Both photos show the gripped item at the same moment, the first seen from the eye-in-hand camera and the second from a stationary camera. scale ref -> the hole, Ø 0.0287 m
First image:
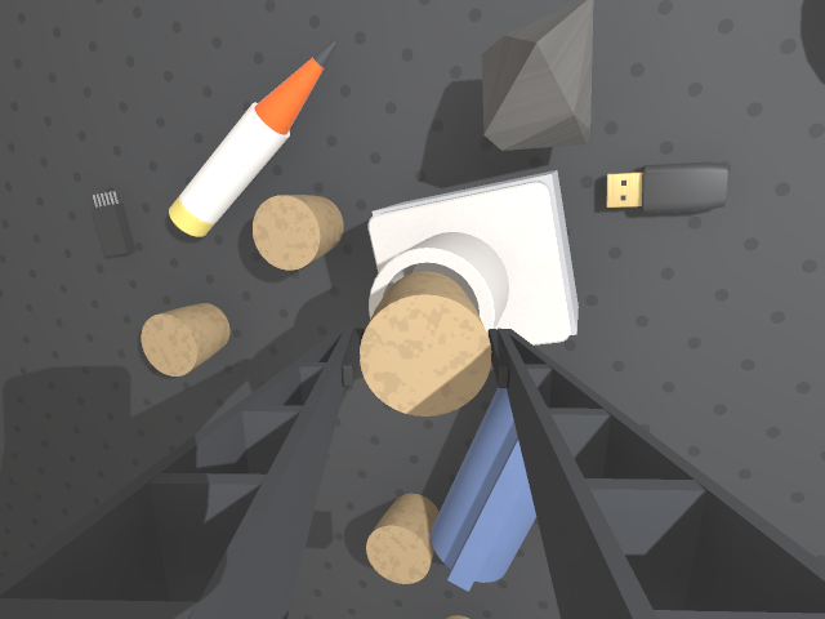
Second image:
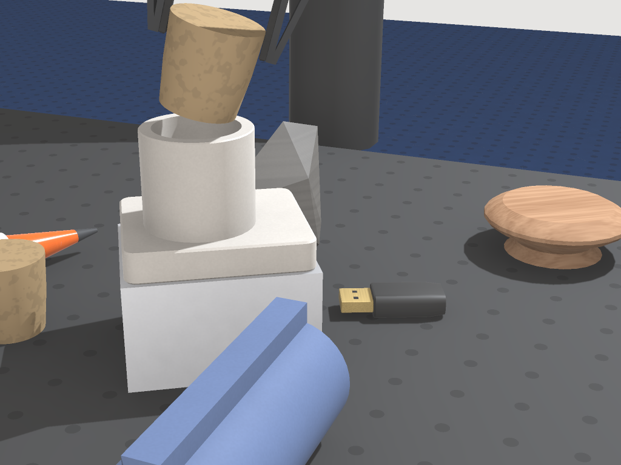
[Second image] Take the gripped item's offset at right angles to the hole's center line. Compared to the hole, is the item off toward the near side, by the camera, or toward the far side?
Toward the far side, 0.8 mm.
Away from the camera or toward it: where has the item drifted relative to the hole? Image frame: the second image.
Away from it
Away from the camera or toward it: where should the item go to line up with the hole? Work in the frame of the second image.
Toward it
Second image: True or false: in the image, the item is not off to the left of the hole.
True
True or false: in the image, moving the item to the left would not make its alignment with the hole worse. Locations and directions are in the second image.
True
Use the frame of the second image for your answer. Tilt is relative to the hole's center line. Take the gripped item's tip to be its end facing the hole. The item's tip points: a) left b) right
a
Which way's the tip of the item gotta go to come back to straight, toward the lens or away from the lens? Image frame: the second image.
Toward
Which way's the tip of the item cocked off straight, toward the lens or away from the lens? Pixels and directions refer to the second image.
Away
